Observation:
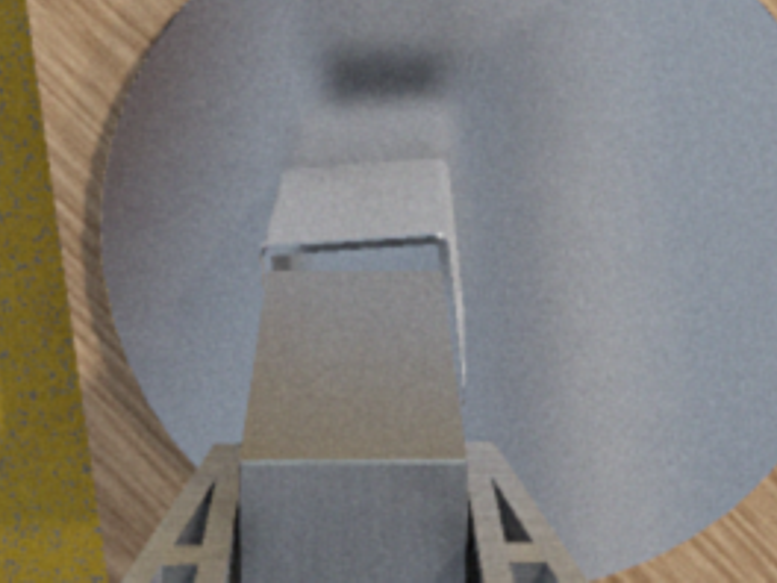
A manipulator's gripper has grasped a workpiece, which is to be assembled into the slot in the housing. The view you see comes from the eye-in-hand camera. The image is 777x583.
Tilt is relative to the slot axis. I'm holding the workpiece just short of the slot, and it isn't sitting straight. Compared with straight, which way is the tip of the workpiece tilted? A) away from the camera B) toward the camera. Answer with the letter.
A

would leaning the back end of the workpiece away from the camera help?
yes

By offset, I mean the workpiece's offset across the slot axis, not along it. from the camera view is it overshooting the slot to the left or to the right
to the left

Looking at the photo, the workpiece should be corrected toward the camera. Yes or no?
No

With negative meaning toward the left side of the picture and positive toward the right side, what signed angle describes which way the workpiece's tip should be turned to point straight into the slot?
+3°

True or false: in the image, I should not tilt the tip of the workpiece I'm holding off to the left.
True

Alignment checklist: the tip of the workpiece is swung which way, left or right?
left

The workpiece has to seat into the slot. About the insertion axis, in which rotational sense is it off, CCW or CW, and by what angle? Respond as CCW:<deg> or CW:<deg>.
CW:6
